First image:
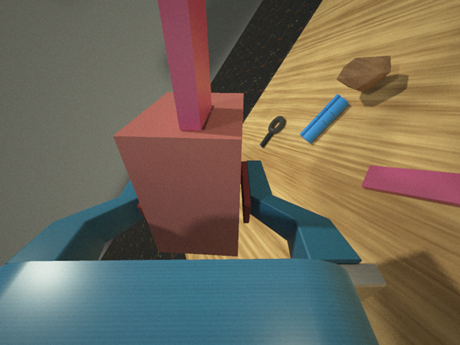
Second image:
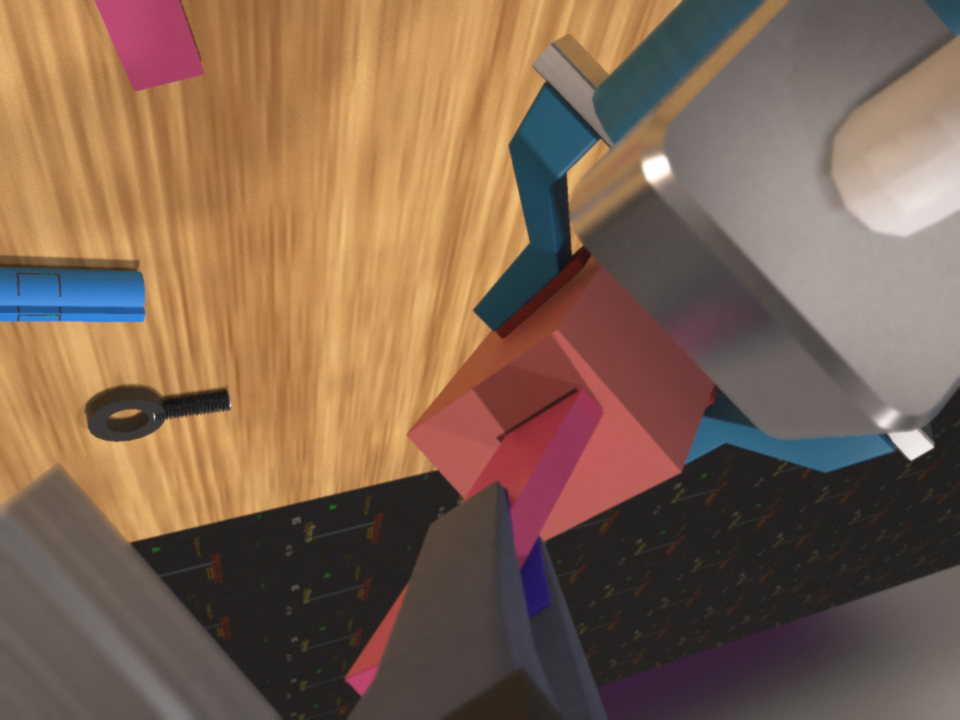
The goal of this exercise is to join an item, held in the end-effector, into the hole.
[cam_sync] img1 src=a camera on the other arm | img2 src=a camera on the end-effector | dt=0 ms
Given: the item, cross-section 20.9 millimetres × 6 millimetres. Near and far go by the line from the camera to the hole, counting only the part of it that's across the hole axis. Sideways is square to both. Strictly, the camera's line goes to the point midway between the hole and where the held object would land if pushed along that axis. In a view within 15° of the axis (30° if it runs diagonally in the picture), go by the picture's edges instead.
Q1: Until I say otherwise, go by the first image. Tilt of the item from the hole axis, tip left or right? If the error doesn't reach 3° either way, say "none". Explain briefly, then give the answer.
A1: Tip at [197, 117]
20 mm back along its center line: [189, 42]
If it were straight, that would be at [190, 42]
The difference has a component of 0.1 px left
At about 3.88 px/mm, that's 0.1 / 3.88 = 0.0 mm
Its rear end leans asin(0.0 / 20) = 0° that way
Answer: none
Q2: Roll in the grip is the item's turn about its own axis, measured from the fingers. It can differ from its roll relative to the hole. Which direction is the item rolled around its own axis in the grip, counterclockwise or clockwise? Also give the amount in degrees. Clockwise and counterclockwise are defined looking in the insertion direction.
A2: counterclockwise, 7°
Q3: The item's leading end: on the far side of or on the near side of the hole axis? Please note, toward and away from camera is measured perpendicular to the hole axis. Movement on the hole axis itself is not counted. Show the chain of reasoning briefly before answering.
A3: The first image: tip at [197, 117], hole at [199, 115]
The second image: tip at [553, 423], hole at [546, 427]
Let g be the gap along the axis, d the offset away from the first image's camera, and s the offset to the right in the first image
s ≈ -0.6 mm
In the first image it looks -0.5 mm out along the axis: 0.94 g + 0.34 d = -0.5
In the second image it looks -1.3 mm out along the axis: 0.64 g + 0.76 d - 0.11 s = -1.3
Solving: g = 0.2 mm, d = -1.9 mm
Answer: near side
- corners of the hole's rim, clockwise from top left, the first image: [196, 105], [214, 105], [204, 129], [180, 129]
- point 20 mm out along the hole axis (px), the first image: [192, 43]
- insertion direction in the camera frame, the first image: [0.00, 0.80, 0.59]
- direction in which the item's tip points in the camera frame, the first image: [0.01, 0.81, 0.59]
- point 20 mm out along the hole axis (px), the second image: [507, 490]
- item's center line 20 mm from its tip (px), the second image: [515, 487]
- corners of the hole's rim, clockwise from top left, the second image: [495, 437], [575, 387], [600, 416], [519, 463]
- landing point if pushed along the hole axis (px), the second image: [554, 423]
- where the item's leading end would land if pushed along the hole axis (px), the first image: [197, 117]
